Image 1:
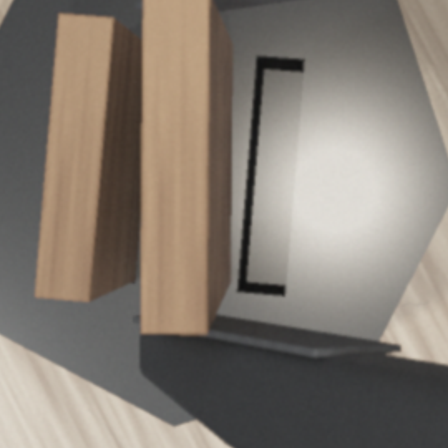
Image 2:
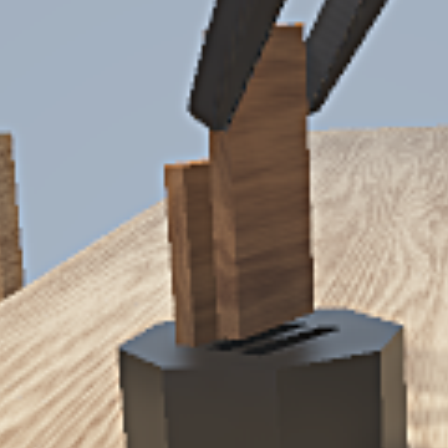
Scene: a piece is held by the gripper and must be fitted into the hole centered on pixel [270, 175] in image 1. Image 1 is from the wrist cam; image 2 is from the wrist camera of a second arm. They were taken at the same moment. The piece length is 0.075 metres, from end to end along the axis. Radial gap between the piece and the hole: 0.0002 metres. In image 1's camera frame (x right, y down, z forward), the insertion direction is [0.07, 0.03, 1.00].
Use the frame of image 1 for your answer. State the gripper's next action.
Roll the piece 4.3° clockwise, as seen from its back end. Move the piece 8.4 mm to the right and 1.8 mm toward the bottom of the picture. Then push it straight in.
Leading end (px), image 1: (209, 162)
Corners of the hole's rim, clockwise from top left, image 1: (256, 55), (305, 58), (285, 296), (236, 292)
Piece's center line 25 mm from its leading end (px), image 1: (200, 162)
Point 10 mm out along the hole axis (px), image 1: (268, 175)
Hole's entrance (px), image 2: (292, 340)
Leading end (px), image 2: (268, 325)
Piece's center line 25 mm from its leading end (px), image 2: (264, 226)
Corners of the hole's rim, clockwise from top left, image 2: (238, 352), (322, 325), (343, 328), (260, 355)
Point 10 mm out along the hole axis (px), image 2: (290, 300)
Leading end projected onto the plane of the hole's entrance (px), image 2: (268, 335)
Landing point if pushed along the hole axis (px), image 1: (210, 163)
